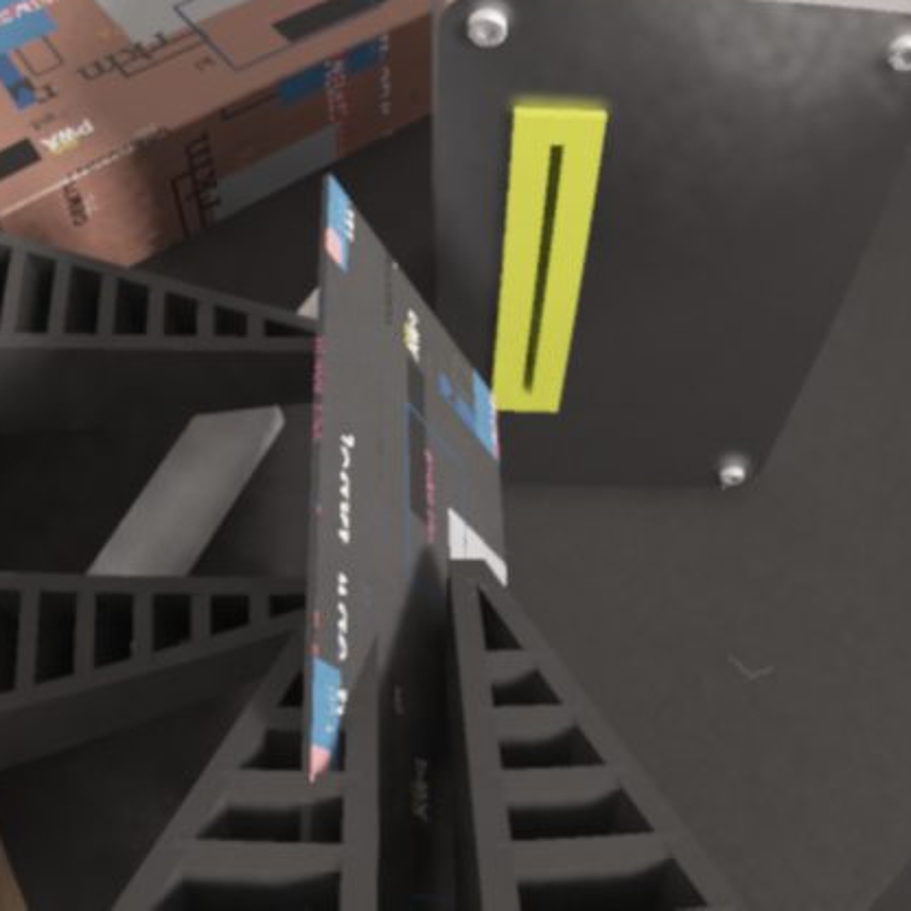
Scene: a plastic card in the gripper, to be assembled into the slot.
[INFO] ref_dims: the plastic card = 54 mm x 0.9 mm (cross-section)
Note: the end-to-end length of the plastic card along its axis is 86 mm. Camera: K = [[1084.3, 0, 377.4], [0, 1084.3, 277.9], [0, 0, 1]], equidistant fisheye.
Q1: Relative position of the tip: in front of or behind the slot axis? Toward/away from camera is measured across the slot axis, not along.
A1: in front

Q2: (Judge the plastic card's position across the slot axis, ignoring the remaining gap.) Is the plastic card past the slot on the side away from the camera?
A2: No

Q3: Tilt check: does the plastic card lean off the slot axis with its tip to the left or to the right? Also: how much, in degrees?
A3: left, 4°

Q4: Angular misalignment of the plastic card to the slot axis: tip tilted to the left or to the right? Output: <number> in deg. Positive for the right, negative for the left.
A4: -4

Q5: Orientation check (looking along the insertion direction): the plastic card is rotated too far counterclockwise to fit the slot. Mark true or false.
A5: True

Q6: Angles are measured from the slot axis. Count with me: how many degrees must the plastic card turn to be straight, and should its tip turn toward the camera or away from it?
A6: 2 degrees, away from the camera.

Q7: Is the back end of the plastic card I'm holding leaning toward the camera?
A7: No.

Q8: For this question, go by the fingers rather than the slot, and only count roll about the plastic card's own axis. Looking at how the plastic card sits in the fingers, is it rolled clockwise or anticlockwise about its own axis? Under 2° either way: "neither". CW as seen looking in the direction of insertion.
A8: anticlockwise

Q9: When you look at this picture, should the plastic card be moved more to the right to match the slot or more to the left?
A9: right

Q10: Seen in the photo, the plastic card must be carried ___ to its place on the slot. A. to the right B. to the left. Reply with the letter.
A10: A
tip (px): (420, 301)
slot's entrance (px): (540, 287)
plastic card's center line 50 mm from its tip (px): (429, 671)
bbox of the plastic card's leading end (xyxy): [328, 180, 491, 393]
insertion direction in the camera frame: [0.07, -0.77, 0.63]
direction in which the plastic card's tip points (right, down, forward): [0.00, -0.79, 0.61]
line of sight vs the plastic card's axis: 54°

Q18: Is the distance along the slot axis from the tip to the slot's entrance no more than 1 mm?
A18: no
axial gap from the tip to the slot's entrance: 0.80 cm
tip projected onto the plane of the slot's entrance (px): (423, 255)
